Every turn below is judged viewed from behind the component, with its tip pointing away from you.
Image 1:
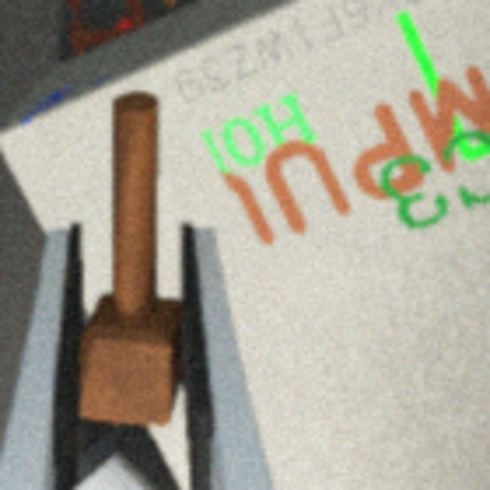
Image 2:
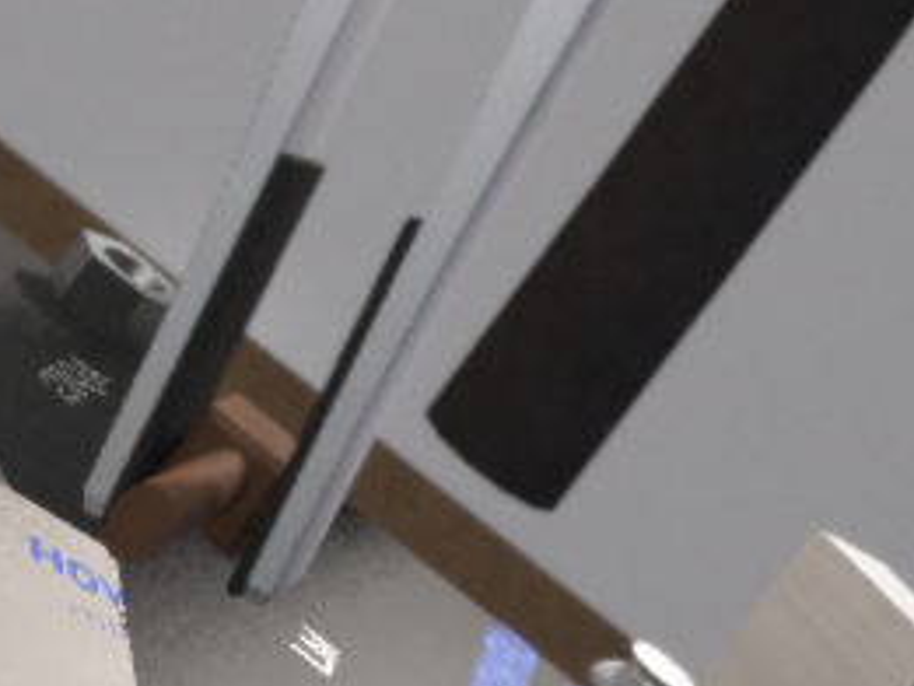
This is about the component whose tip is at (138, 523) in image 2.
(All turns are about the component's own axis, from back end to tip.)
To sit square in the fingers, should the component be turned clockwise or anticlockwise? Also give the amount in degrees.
11° clockwise
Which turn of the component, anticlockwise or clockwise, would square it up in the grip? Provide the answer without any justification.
Clockwise
